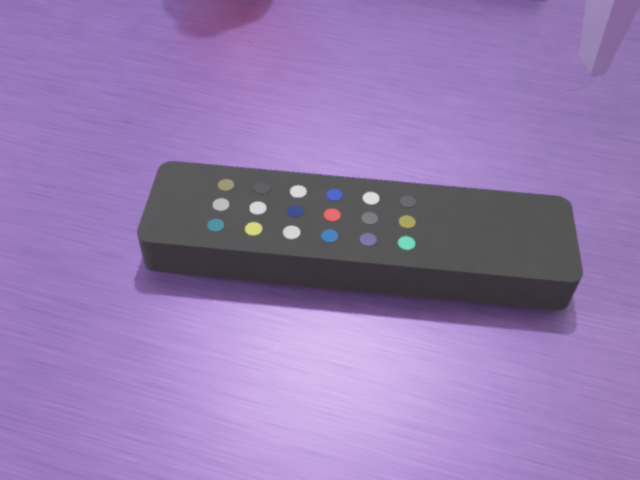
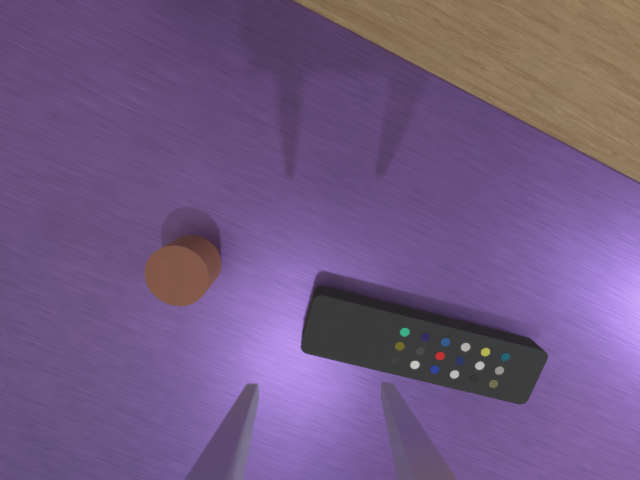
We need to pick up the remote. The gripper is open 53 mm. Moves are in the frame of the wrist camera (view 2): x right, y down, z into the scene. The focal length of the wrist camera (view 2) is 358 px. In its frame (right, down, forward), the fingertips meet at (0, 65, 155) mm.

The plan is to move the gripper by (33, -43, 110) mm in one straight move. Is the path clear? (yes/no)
yes

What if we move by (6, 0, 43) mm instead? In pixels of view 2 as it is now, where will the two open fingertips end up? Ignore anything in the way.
(282, 356) and (378, 355)

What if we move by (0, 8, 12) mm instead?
(263, 395) and (376, 395)
